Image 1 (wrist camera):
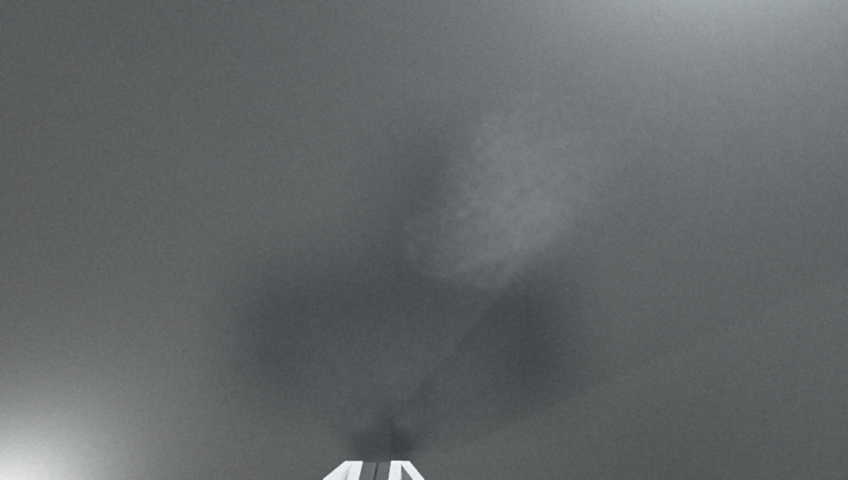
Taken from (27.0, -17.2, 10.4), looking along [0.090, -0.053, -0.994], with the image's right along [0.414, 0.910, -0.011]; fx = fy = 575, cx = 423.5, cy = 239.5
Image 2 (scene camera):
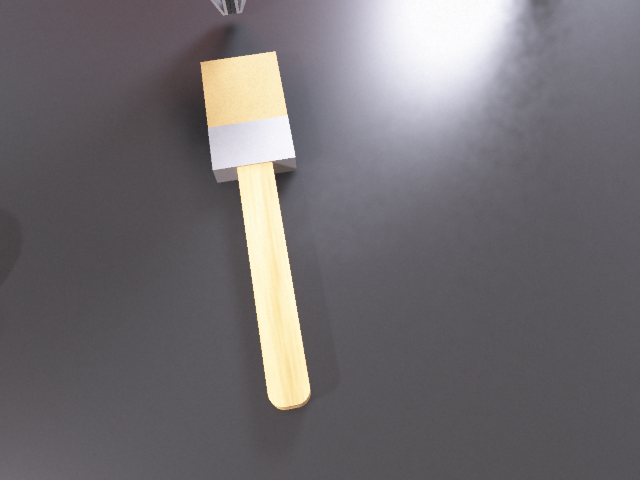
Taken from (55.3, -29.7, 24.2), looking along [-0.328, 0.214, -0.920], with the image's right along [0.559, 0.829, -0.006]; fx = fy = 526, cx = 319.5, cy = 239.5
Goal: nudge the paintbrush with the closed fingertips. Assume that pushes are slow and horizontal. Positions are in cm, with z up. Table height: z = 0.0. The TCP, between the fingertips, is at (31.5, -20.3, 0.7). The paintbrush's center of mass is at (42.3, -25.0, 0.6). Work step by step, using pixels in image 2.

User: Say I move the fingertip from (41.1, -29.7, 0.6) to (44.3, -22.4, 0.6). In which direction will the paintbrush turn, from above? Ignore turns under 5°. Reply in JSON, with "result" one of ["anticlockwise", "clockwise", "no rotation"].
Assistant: Center of mass: (257, 179)
Path: (166, 208) to (322, 183)
Looking along the push, its line passes 0.8 cm right of the center of mass.
Pushing on the right turns it counterclockwise.
Answer: {"result": "anticlockwise"}
